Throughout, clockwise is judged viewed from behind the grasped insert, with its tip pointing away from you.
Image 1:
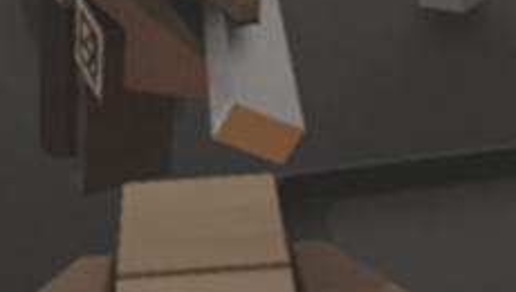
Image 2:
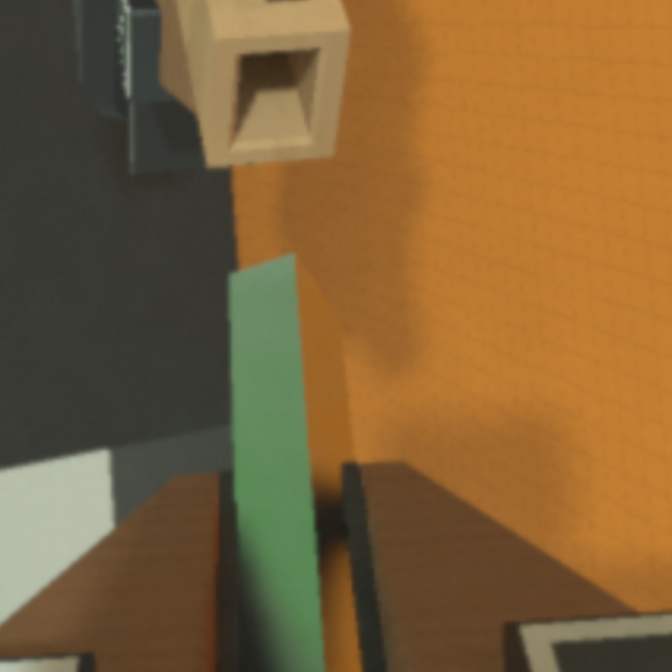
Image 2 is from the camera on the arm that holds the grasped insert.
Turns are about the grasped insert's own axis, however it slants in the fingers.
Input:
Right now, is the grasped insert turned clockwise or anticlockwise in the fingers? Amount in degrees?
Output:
Anticlockwise, 22 degrees
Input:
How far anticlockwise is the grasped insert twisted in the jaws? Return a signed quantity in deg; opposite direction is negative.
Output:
22
